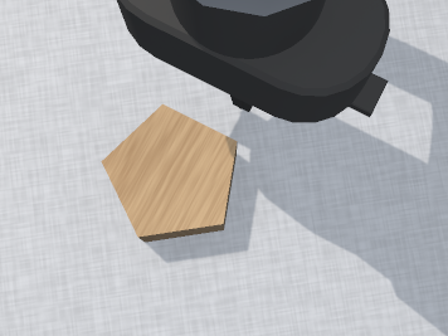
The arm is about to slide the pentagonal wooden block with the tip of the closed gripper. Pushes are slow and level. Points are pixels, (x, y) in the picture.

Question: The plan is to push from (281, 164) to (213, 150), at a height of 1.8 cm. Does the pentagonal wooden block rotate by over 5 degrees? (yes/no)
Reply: yes
